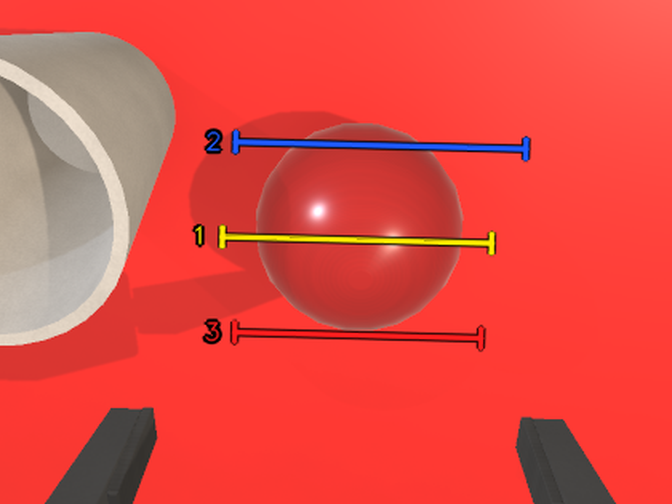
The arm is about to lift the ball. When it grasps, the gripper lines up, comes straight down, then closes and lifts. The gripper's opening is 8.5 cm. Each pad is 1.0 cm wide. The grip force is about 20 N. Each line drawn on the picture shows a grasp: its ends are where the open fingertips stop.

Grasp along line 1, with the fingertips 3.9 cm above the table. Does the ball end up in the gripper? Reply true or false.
true
